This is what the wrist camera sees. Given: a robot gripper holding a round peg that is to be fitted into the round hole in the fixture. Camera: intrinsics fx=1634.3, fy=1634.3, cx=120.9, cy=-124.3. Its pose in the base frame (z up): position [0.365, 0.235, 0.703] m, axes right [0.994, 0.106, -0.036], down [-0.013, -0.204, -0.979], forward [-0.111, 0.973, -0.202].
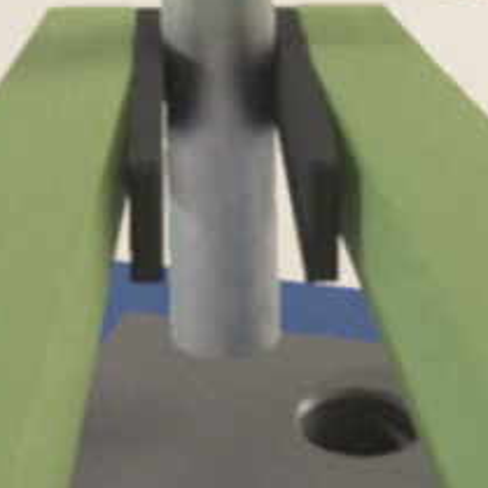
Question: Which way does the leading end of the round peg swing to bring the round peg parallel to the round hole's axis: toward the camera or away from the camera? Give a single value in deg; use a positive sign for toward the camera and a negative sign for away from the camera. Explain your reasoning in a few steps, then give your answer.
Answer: Leading end at [225, 333]
30 mm back along its center line: [217, 13]
If it were straight, that would be at [217, 13]
The difference has a component of 0.0 px toward the camera
At about 3.34 px/mm, that's 0.0 / 3.34 = 0.0 mm
Its rear end leans asin(0.0 / 30) = 0° that way
Answer: 0
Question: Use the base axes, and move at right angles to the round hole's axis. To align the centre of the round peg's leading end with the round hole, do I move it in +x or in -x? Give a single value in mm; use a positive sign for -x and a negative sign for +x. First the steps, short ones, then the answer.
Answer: Move right ≈ 11.8 mm, along [1.00, 0.01, 0.00]
Move away from the camera ≈ -3.6 mm, along [-0.01, 1.00, 0.00]
x: 11.8 × 1.0 + -3.6 × -0.01 = 11.8 mm
Answer: -11.8
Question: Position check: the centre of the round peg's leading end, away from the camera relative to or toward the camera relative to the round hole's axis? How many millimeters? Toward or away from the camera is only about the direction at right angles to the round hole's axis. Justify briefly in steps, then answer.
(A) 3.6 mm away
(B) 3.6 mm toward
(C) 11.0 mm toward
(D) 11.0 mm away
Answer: Leading end at [225, 333], round hole at [359, 421]
Gap along the axis ≈ 6.3 mm
Pushed straight in, it lands at [226, 397]
Its miss has a component of 21.2 px away from the camera
Scale that way ≈ 5.83 px/mm
Offset = 21.2 / 5.83 = 3.6 mm
Answer: A
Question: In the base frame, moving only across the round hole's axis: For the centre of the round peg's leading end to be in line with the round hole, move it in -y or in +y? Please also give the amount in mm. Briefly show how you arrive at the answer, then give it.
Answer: Move right ≈ 11.8 mm, along [1.00, 0.01, 0.00]
Move away from the camera ≈ -3.6 mm, along [-0.01, 1.00, 0.00]
y: 11.8 × 0.01 + -3.6 × 1.0 = -3.5 mm
Answer: -y, 3.5 mm
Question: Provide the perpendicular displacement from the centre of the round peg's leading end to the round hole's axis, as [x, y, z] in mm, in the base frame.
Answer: [11.8, -3.5, 0.0]
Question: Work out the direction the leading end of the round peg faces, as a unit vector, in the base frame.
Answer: [0.00, 0.00, -1.00]
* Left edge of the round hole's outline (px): [299, 420]
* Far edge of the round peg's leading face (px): [226, 308]
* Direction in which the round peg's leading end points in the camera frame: [0.04, 0.98, 0.20]
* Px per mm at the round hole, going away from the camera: 6.0
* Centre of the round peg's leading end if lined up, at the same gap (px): [358, 354]
